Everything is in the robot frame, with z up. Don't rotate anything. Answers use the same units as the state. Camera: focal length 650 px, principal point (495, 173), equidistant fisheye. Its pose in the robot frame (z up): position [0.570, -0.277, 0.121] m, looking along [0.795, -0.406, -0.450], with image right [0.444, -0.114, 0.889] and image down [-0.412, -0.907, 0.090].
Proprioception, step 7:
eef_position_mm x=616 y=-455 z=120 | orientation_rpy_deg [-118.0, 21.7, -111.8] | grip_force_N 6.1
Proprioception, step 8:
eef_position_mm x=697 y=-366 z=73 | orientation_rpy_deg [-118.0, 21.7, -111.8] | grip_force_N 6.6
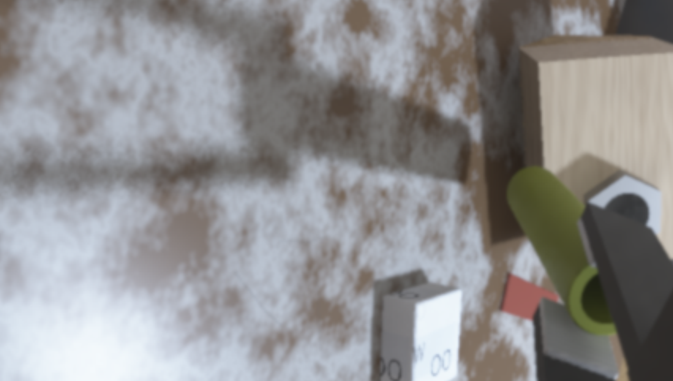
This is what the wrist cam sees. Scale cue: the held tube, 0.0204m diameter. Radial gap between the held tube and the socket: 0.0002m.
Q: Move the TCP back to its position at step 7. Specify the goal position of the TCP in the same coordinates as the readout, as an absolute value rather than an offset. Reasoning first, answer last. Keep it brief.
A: Now at x=697 y=-366 z=73
Move by x=-81 y=-89 z=47
x: 697 - 81 = 616
y: -366 - 89 = -455
z: 73 + 47 = 120
Answer: x=616 y=-455 z=120
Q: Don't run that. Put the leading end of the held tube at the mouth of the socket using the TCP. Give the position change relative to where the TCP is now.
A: x=23 y=-19 z=28
